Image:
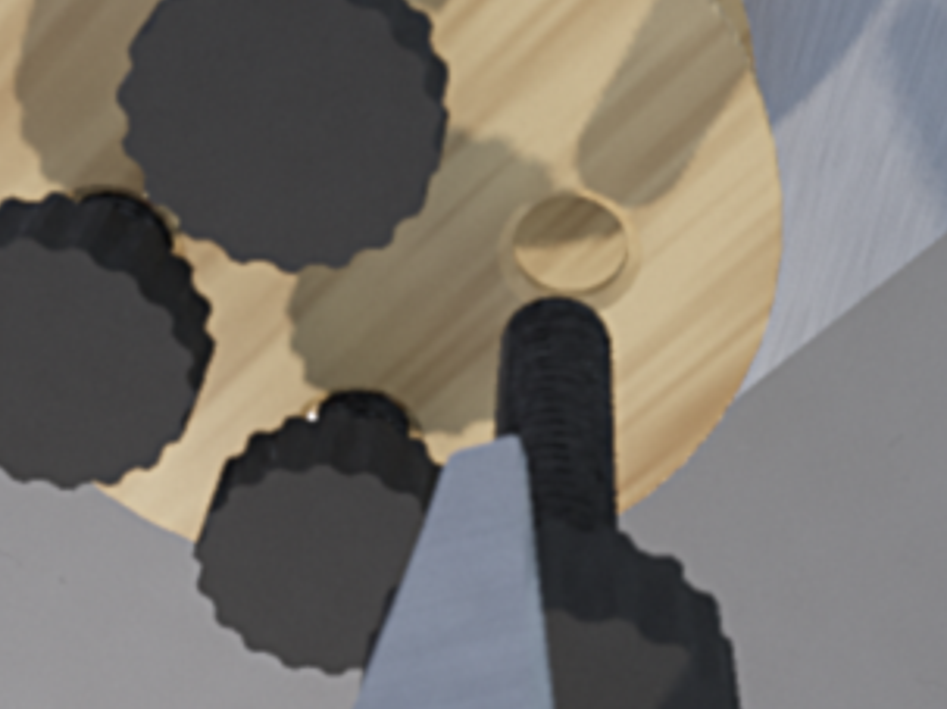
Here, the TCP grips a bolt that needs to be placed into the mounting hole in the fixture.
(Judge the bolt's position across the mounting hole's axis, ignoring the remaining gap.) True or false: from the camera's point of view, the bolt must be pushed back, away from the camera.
False
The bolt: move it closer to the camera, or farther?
Closer
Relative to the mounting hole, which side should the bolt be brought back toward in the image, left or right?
Right
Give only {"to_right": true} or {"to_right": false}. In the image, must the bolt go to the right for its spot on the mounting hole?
{"to_right": true}
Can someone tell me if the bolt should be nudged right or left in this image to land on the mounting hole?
It should be nudged right.
